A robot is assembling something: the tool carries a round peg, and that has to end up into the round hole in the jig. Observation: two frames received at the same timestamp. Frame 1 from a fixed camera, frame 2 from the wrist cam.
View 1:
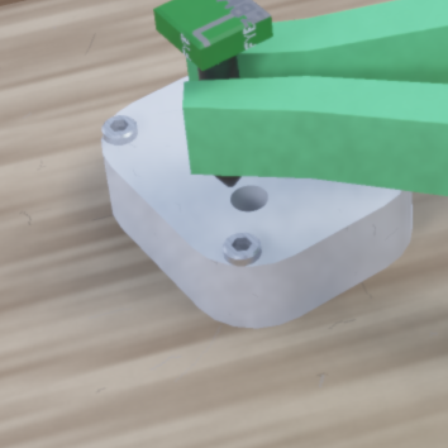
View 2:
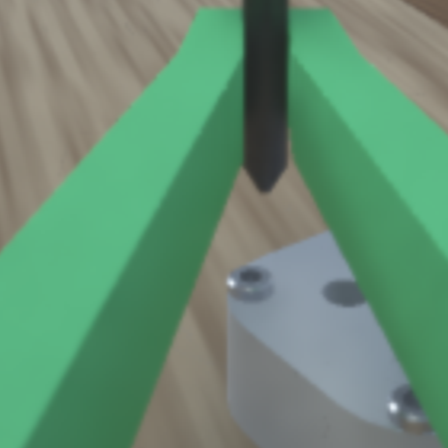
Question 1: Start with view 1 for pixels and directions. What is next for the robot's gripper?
Shift the round peg 2.6 mm right and 10.2 mm to the far side. Then slide it straight in.
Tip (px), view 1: (230, 183)
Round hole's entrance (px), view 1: (249, 198)
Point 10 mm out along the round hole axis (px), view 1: (244, 151)
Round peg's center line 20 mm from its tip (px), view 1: (219, 81)
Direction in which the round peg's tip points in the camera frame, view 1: [0.06, 0.75, 0.66]
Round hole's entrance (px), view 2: (346, 293)
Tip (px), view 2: (264, 190)
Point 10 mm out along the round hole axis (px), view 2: (347, 218)
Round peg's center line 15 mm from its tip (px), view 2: (265, 77)
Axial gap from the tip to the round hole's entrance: 12.9 mm
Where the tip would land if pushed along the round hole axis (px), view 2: (264, 285)
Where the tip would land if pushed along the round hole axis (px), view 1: (237, 244)
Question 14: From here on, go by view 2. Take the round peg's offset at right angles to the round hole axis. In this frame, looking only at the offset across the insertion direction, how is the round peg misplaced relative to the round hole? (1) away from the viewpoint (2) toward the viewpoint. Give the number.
1
